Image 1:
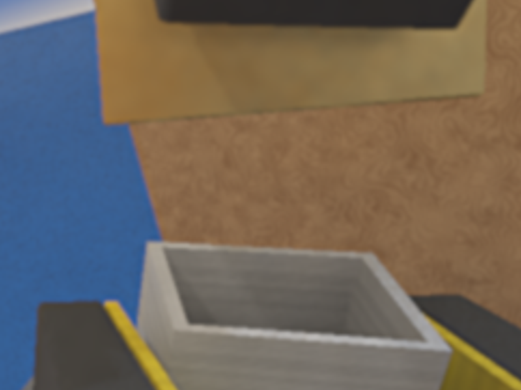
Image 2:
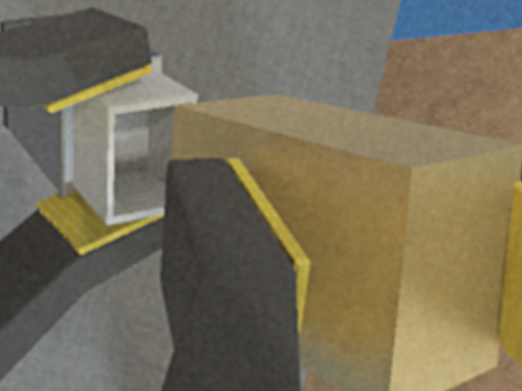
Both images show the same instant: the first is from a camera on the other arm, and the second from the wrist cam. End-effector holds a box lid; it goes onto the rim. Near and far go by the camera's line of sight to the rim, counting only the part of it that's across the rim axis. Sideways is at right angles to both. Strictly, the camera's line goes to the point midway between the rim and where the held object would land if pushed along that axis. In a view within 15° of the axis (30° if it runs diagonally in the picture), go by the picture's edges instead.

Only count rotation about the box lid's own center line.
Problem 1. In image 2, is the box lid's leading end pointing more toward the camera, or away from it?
away
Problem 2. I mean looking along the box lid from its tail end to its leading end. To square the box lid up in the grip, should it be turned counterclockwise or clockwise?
counterclockwise
